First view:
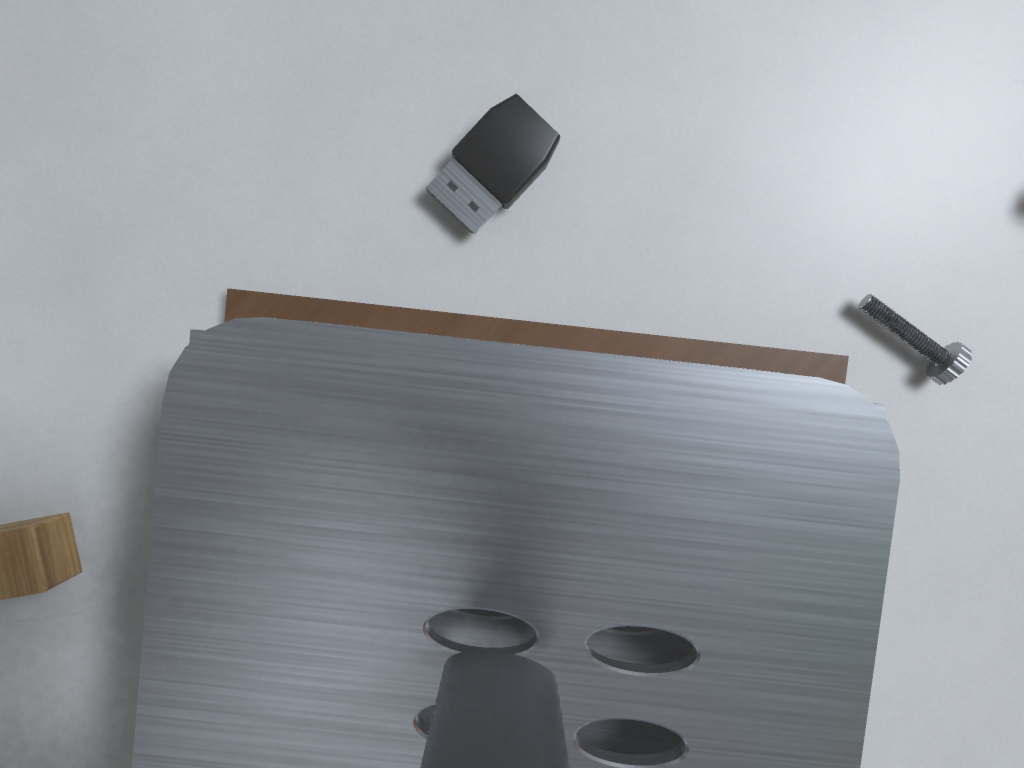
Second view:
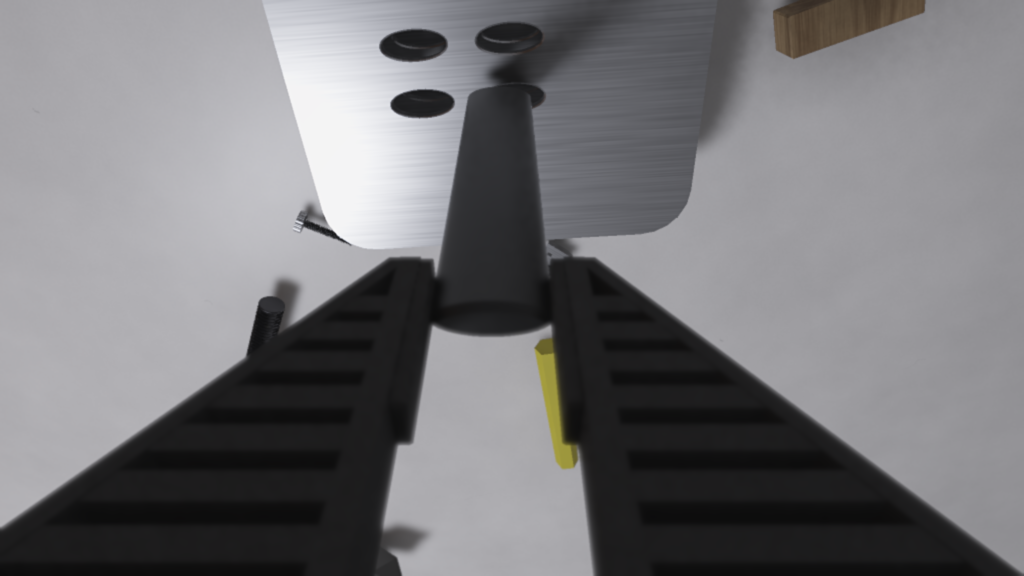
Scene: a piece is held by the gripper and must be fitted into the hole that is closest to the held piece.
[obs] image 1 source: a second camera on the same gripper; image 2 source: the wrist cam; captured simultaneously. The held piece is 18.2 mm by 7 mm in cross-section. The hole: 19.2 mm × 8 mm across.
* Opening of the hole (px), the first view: (481, 633)
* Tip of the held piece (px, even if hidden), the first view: (501, 671)
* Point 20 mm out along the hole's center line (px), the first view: (475, 684)
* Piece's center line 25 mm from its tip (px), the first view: (498, 743)
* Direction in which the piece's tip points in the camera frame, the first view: [0.00, -0.01, 1.00]
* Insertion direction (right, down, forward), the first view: [0.00, -0.06, 1.00]
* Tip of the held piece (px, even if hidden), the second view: (499, 97)
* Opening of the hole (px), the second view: (513, 97)
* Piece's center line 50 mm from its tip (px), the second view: (496, 173)
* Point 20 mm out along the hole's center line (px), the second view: (513, 118)
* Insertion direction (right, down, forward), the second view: [0.01, -0.57, 0.82]
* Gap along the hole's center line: 8.3 mm
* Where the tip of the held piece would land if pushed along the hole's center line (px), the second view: (499, 89)
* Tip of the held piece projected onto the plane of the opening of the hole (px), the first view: (501, 650)

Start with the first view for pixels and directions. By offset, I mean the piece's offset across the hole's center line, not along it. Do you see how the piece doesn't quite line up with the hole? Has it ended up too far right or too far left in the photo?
It's ended up too far right.

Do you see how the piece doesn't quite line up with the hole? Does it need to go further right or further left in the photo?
It needs to go further left.

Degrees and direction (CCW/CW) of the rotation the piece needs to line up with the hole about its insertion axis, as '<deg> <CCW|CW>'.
4 CCW

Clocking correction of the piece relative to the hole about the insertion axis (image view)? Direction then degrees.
CCW 4 deg

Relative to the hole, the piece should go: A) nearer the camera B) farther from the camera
A

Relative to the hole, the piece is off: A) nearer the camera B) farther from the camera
B

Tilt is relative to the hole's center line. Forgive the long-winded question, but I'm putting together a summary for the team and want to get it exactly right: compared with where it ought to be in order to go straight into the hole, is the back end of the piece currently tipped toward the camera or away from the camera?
Toward

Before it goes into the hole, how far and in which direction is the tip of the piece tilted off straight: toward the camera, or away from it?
3° away from the camera

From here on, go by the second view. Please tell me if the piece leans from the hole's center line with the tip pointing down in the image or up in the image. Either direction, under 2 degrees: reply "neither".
Up

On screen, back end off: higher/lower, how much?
Lower, 3°
